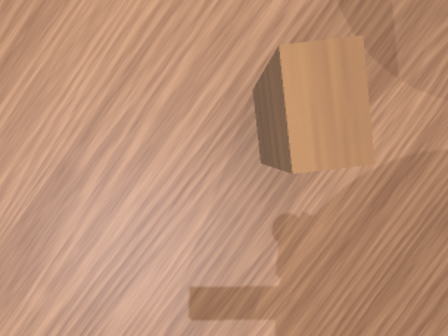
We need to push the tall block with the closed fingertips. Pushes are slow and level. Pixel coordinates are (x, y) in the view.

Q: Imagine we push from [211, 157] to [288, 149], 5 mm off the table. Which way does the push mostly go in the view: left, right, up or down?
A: right

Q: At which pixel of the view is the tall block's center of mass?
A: [297, 117]

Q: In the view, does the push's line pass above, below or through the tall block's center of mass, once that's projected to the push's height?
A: Below it

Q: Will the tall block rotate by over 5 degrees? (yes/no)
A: yes
